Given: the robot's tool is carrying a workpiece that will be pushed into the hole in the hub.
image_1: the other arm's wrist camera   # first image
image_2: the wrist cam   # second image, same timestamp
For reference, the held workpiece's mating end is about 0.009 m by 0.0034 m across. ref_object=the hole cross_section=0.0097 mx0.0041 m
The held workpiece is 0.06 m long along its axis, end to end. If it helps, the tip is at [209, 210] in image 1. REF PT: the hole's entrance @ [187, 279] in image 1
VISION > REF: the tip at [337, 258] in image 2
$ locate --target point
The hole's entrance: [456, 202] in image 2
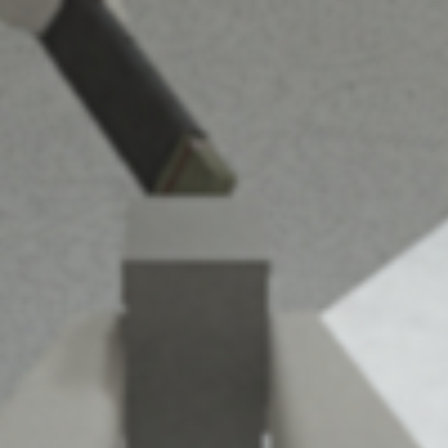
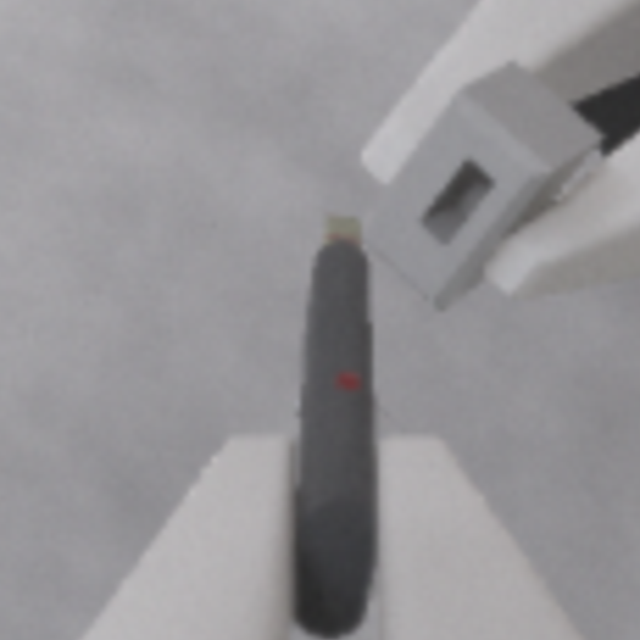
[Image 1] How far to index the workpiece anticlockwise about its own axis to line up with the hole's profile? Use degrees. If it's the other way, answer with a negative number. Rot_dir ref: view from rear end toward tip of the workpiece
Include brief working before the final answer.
Across its tip, its midline runs from [191, 242] to [226, 178]
Matched to the hole, that would run from [207, 242] to [211, 178]
So it's rolled about 26° anticlockwise
Final answer: -26

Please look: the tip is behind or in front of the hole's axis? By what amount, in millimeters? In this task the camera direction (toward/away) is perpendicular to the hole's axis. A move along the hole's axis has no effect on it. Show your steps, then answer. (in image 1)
Image 1: tip at [209, 210], hole at [187, 279]
Image 2: tip at [337, 258], hole at [456, 202]
Let g be the gap along the axis, d the offset away from image 1's camera, and s the offset to the right in image 1
s ≈ 2.3 mm
In image 1 it looks 7.5 mm out along the axis: 0.42 g - 0.91 d + 0.01 s = 7.5
In image 2 it looks 12.5 mm out along the axis: 0.48 g + 0.84 d + 0.26 s = 12.5
Solving: g = 21.7 mm, d = 1.8 mm
Final answer: 1.8 mm behind

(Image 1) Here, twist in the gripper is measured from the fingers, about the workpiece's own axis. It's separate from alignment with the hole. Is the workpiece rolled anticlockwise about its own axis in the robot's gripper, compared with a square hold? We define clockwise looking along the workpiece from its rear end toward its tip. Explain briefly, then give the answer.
Across its tip, its midline runs from [191, 242] to [226, 178]
Square in the fingers, that would run from [187, 241] to [231, 180]
So it's rolled about 8° clockwise
Final answer: no

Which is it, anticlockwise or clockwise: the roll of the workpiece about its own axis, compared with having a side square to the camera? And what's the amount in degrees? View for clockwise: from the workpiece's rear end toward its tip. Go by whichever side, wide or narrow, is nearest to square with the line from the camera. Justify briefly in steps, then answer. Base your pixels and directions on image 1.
Across its tip, its midline runs from [191, 242] to [226, 178]
Square to the camera, that would run from [177, 233] to [240, 187]
So it's rolled about 32° clockwise
Final answer: 32° clockwise

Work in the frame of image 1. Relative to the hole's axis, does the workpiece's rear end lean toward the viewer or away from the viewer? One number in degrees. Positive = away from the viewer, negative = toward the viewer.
-14

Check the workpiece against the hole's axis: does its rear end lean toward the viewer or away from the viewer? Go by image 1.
toward
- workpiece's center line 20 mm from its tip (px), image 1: [141, 117]
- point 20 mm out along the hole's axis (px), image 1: [188, 201]
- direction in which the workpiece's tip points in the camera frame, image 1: [0.40, 0.53, -0.75]
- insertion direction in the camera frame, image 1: [0.00, 0.36, -0.93]
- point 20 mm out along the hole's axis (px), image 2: [371, 257]
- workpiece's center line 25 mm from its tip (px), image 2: [336, 365]
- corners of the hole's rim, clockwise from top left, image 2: [467, 156], [497, 182], [446, 248], [417, 222]
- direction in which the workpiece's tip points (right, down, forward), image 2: [0.01, -0.35, 0.94]
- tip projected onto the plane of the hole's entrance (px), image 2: [431, 199]
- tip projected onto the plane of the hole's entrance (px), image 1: [210, 296]
